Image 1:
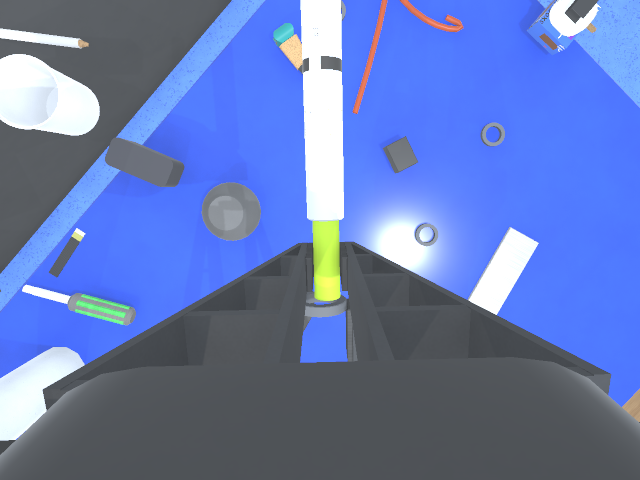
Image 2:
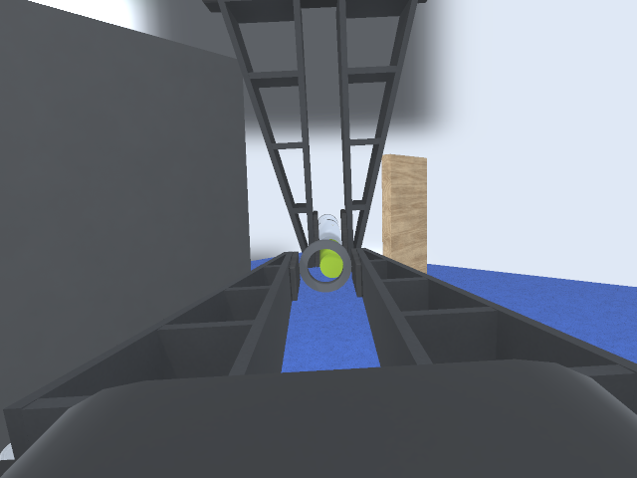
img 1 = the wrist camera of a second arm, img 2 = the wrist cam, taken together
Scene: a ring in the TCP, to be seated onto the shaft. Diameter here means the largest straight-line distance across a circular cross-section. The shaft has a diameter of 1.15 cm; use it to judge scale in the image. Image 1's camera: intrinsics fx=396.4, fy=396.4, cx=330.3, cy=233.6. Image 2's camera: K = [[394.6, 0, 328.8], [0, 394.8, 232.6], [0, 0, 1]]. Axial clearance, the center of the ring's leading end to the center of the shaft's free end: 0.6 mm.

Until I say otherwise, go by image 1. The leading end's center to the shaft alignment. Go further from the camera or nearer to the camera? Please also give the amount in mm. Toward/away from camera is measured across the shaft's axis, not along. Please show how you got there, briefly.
Image 1: leading end at (320, 298), shaft at (327, 296)
Image 2: leading end at (325, 264), shaft at (332, 265)
Let g be the gap along the axis, d the offset away from image 1's camera, and s the offset to the right in image 1
s ≈ -3.3 mm
In image 1 it looks 0.9 mm out along the axis: 0.94 g - 0.33 d = 0.9
In image 2 it looks -0.9 mm out along the axis: 0.25 g + 0.96 d + 0.08 s = -0.9
Solving: g = 0.7 mm, d = -0.8 mm
Answer: Further, 0.8 mm
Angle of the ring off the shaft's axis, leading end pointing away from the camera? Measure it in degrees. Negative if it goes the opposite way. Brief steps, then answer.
Leading end at (320, 298)
10 mm back along its center line: (320, 319)
If it were straight, that would be at (320, 319)
The difference has a component of 0.3 px nearer to the camera
At about 0.87 px/mm, that's 0.3 / 0.87 = 0.3 mm
Its back end leans asin(0.3 / 10) = 2° that way, so its leading end points further from the camera
Answer: 2
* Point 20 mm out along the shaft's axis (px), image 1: (328, 338)
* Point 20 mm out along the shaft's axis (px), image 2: (334, 278)
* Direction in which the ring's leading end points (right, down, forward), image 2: [0.00, -0.14, 0.99]
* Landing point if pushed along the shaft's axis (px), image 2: (325, 264)
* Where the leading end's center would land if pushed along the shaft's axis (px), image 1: (320, 297)
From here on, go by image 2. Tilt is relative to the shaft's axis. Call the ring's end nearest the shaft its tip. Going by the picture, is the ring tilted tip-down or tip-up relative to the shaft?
tip-down
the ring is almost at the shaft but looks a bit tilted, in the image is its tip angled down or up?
its tip is angled down.
